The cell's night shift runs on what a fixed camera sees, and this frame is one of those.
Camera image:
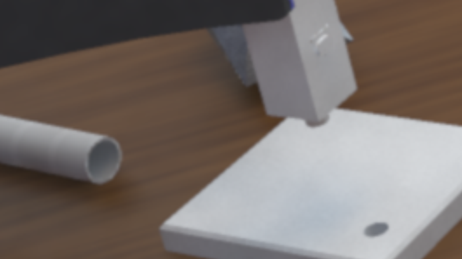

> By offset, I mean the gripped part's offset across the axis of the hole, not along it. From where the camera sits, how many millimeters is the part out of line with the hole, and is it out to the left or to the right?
5.9 mm, to the left

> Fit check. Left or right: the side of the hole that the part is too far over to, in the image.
Left

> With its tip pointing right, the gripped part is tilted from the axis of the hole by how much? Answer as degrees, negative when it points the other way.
0

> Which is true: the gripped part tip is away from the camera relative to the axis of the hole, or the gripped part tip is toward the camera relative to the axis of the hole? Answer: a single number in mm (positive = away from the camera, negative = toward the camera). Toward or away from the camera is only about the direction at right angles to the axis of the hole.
9.4

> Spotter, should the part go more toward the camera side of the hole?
Yes

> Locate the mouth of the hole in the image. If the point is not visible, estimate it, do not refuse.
(376, 229)

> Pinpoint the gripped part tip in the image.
(317, 121)

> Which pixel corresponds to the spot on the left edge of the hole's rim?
(363, 233)

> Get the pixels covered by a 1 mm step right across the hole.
4.9

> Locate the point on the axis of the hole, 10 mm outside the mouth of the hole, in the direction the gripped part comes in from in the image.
(365, 189)

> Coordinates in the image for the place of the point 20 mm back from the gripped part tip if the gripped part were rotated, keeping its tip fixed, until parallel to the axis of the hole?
(295, 38)

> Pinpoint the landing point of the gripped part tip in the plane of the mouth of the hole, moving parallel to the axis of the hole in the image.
(342, 215)
